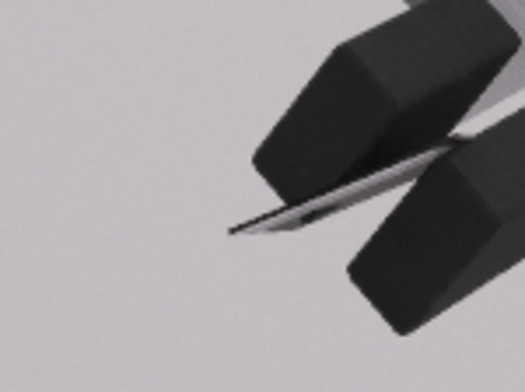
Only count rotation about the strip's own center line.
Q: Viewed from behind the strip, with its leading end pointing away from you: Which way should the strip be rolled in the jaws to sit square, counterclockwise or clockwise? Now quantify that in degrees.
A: Clockwise, 21°

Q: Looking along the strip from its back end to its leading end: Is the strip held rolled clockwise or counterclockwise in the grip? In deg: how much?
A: Counterclockwise, 21°

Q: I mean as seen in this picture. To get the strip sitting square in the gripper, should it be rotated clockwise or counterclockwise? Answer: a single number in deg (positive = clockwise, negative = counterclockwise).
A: -21

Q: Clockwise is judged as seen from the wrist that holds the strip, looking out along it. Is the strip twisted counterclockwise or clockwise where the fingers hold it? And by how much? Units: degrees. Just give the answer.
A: Counterclockwise, 21°
